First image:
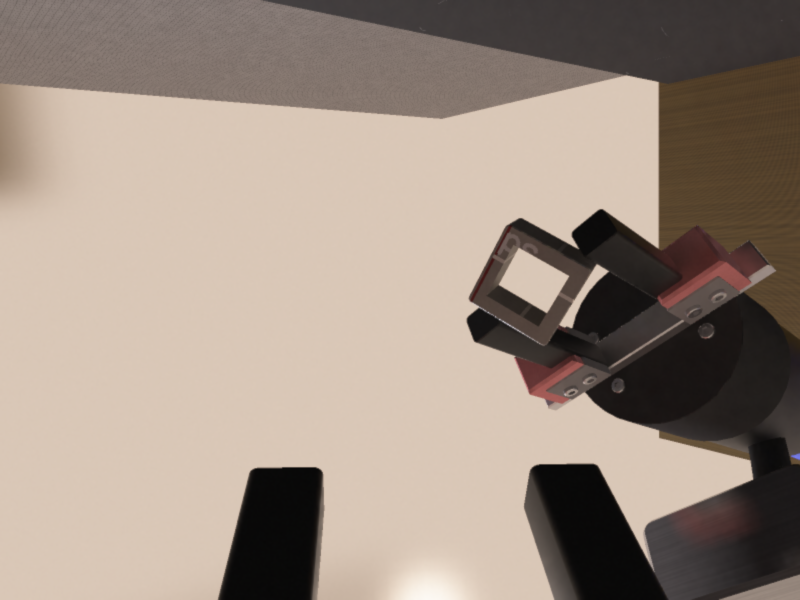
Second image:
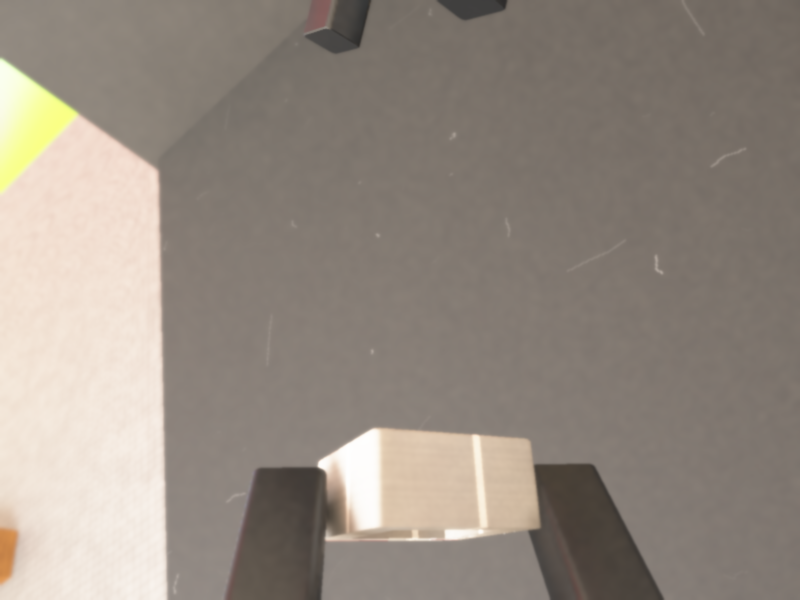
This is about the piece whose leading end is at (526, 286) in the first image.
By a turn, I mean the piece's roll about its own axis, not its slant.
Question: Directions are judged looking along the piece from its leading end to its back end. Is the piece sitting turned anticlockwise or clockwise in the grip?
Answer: anticlockwise
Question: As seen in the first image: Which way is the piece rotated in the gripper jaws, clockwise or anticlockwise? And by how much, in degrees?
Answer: 21° anticlockwise
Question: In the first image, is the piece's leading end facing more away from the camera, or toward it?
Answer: toward
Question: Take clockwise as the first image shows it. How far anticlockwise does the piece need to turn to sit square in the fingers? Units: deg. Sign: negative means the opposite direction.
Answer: -21
